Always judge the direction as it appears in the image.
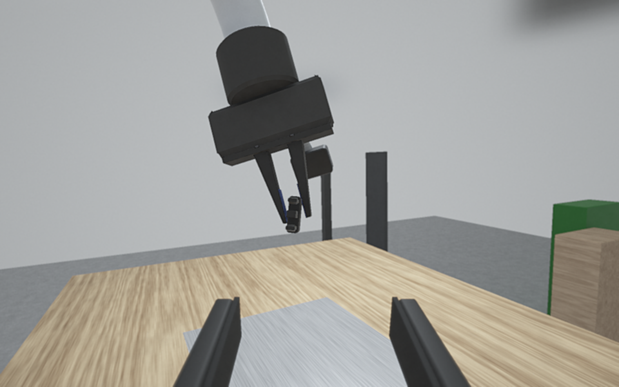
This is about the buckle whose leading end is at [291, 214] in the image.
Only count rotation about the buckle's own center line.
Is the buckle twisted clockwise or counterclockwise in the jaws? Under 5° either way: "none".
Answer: Clockwise

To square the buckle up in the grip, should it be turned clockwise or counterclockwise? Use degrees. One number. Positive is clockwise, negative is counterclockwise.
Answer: -20
